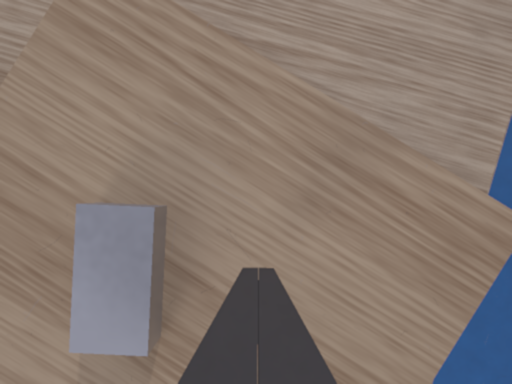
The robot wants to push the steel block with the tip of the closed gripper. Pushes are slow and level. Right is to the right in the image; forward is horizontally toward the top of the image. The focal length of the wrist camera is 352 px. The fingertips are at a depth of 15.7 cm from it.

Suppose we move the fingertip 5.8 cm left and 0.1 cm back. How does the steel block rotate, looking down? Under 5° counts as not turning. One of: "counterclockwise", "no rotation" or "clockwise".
no rotation

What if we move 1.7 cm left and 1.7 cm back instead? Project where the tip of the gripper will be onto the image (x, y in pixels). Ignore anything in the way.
[221, 312]

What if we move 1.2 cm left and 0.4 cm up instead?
[230, 275]
